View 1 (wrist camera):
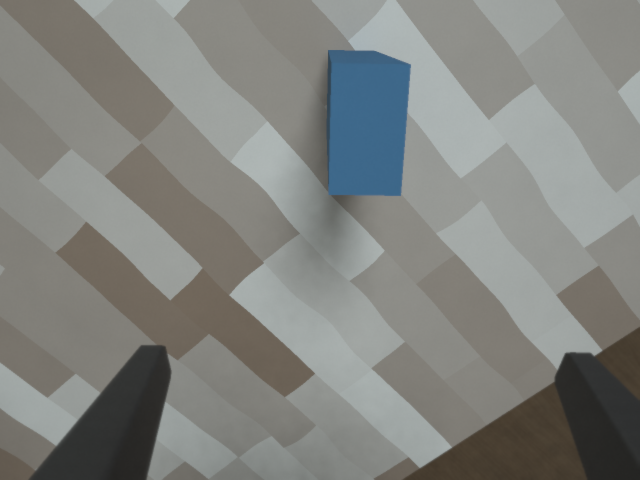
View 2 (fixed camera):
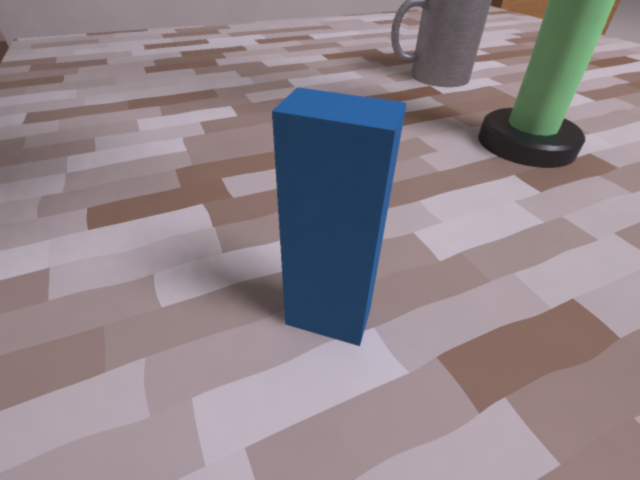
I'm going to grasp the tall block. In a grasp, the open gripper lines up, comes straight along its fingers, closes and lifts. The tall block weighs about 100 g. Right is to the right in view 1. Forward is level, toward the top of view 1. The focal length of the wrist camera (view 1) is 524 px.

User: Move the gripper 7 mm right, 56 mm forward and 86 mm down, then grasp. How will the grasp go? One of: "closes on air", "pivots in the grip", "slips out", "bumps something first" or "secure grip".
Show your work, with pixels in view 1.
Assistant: Open fingertips: (244, 63) and (501, 67)
Their height above the table: 104 mm
Way in: clear.
The fingers overlap it by 16 mm from their tips.
Width at the pads: 23 mm
Once gripped, the pads press on it head-on.
Weight: about 100 g
Center of mass: (356, 107)
The pads can hold that.
Answer: secure grip

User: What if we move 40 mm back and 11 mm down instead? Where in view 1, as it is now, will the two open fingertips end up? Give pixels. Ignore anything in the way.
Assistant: (196, 462) and (515, 468)
